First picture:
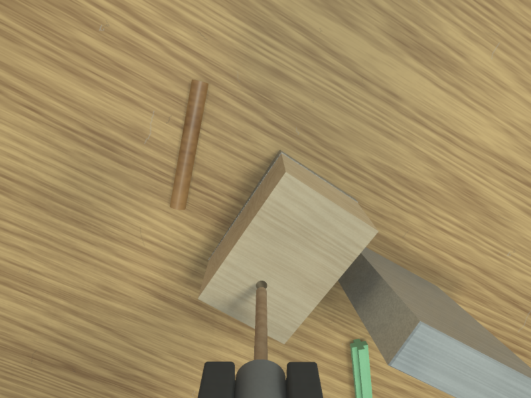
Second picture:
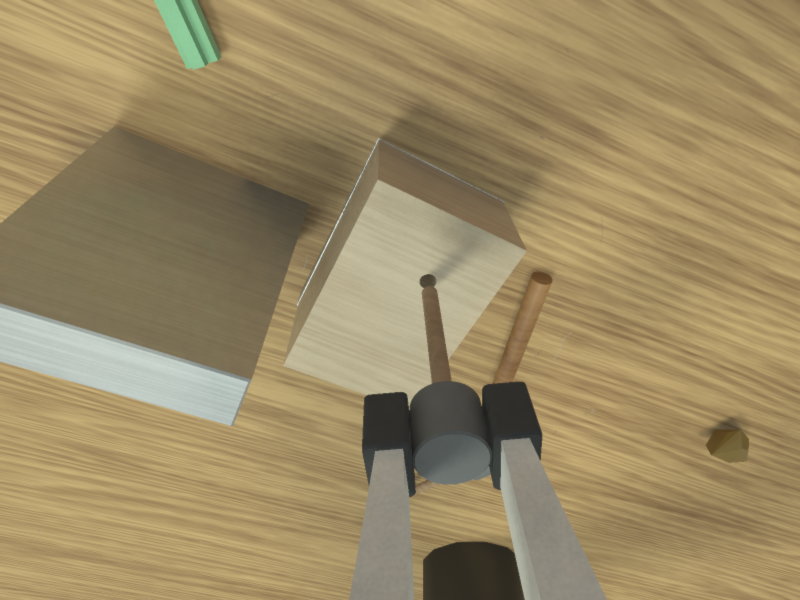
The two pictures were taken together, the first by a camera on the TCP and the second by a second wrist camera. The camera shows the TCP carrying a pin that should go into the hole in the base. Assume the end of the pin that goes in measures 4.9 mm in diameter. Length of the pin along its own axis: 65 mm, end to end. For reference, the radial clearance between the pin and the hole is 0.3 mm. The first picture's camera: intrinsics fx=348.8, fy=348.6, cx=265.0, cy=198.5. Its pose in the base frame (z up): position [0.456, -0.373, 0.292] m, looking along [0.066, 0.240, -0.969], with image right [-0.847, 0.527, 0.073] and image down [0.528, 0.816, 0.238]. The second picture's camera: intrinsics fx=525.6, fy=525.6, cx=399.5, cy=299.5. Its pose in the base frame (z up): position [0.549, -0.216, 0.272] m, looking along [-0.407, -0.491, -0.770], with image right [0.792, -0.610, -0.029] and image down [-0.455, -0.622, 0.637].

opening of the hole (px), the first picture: (261, 285)
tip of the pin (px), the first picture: (261, 291)
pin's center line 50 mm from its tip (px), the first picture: (260, 380)
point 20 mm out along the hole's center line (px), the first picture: (261, 312)
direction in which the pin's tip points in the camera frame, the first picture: [-0.01, -0.34, 0.94]
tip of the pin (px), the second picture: (429, 292)
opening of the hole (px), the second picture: (428, 281)
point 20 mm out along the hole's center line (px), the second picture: (432, 317)
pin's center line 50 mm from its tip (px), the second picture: (445, 409)
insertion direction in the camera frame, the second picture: [-0.03, -0.55, 0.83]
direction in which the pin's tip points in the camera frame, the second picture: [-0.03, -0.55, 0.83]
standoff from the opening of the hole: 5.8 mm
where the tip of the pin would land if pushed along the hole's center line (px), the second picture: (428, 283)
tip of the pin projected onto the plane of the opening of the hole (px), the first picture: (261, 284)
